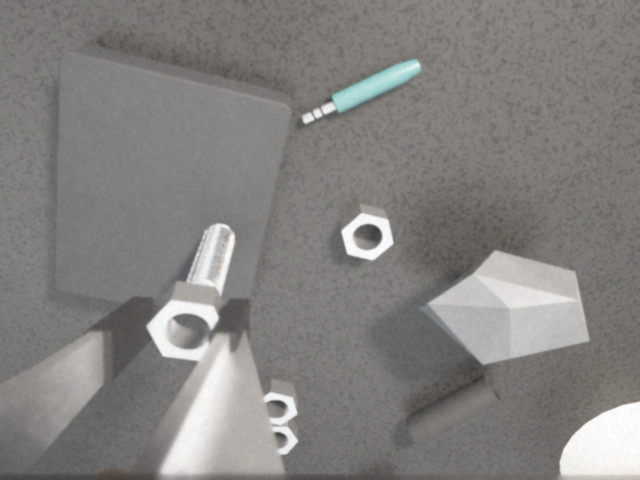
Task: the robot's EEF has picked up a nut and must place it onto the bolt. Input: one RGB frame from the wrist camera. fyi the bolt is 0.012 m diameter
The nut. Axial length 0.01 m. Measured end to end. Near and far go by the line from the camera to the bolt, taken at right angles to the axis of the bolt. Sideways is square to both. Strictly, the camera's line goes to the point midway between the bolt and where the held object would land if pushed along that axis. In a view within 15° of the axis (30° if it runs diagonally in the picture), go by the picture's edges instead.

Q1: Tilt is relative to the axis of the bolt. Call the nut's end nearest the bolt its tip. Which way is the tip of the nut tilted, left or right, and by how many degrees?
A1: Left, 3.5 degrees
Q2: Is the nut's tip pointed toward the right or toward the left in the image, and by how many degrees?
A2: Toward the left, 3.5°
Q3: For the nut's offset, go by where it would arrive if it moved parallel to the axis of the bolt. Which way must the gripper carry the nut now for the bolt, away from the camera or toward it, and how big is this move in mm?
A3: Away from the camera, 5 mm.
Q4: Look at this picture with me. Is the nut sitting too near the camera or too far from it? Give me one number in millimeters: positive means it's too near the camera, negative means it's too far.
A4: +5 mm
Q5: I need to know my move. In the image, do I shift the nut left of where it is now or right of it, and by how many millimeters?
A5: Right of it, 1 mm
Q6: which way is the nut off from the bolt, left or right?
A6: left
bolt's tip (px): (201, 295)
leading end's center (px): (192, 310)
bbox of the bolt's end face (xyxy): [183, 280, 219, 310]
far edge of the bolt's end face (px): (197, 309)
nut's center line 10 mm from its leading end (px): (187, 331)
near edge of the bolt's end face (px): (206, 281)
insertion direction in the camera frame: [-0.03, -0.47, 0.88]
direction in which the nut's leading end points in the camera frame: [-0.10, -0.47, 0.88]
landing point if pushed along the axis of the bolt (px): (201, 282)
